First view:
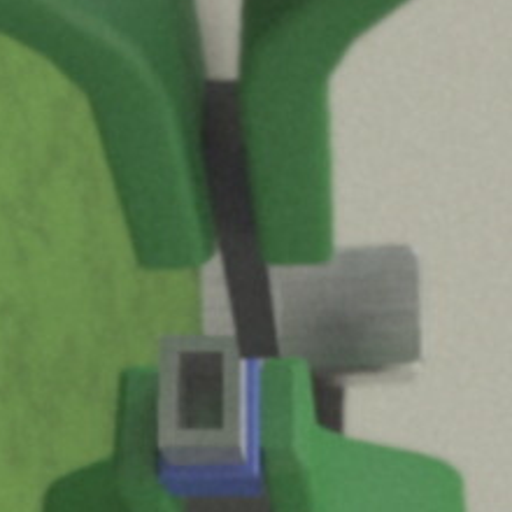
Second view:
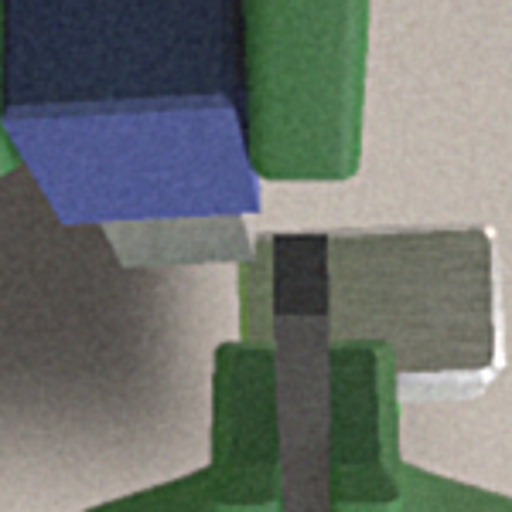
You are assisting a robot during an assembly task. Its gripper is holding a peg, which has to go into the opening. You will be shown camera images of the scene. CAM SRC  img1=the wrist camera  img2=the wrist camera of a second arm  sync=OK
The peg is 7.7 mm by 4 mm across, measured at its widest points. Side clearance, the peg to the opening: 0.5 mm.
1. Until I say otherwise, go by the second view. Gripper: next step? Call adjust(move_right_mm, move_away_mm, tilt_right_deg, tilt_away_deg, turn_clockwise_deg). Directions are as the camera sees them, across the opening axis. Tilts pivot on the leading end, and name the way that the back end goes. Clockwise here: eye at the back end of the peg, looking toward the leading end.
adjust(-5.7, 5.8, 8, 18, 0)

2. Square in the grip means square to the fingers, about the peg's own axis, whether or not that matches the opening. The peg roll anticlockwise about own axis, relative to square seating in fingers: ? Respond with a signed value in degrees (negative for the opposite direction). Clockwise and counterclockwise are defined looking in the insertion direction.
0
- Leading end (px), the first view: (261, 328)
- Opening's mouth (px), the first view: (200, 389)
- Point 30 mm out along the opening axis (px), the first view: (162, 284)
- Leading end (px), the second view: (300, 274)
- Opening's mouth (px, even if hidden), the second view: (188, 176)
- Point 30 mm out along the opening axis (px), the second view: (241, 326)
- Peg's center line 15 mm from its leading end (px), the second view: (303, 396)
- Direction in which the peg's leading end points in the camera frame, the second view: [-0.02, -0.47, -0.88]
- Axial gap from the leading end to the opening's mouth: 8 mm
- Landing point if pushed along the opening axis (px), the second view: (291, 230)
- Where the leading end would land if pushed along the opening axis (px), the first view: (263, 352)

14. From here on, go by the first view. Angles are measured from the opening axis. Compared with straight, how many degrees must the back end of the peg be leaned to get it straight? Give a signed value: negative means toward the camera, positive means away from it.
-20°

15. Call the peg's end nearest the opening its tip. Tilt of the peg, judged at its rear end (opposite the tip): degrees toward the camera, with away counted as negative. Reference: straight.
-20°
